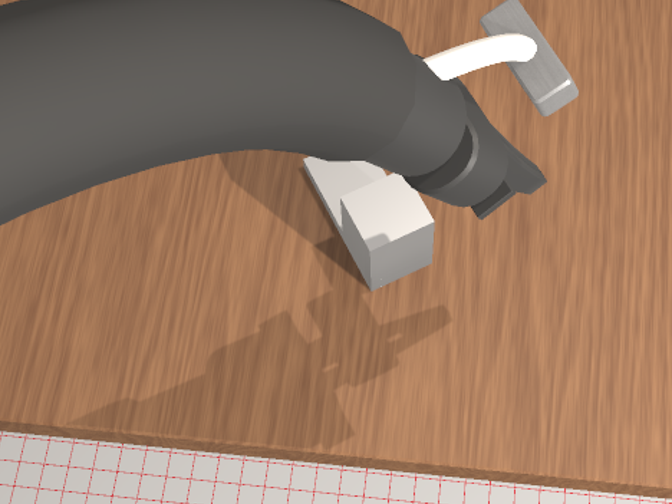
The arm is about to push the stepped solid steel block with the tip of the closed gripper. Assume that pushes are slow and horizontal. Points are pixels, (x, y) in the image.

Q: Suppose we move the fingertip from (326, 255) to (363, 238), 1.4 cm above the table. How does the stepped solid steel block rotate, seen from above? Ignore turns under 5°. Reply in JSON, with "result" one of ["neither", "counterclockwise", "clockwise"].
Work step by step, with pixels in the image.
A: In the image, it goes mostly right.
The center of mass is at (379, 220). Projected to the push's height, it's at (379, 229).
The push's line passes through the center of mass.
Pushing right, through the center of mass, slides it with almost no turn.
Answer: {"result": "neither"}
